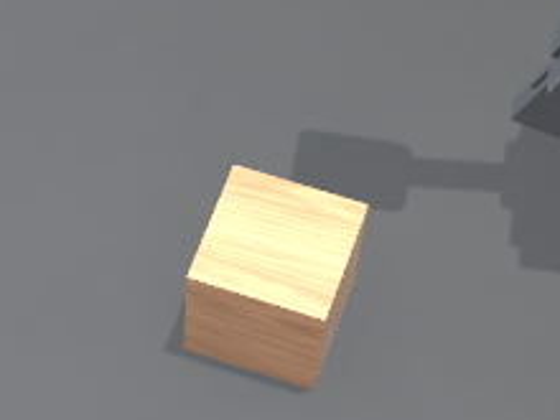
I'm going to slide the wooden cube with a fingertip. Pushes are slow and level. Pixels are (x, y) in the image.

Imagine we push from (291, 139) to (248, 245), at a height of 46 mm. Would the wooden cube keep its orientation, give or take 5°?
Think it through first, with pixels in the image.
In the image, it goes mostly down.
The center of mass is at (274, 278). Projected to the push's height, it's at (276, 254).
The push's line passes left of the center of mass.
Pushing down, left of the center of mass, turns it counterclockwise.
Answer: No
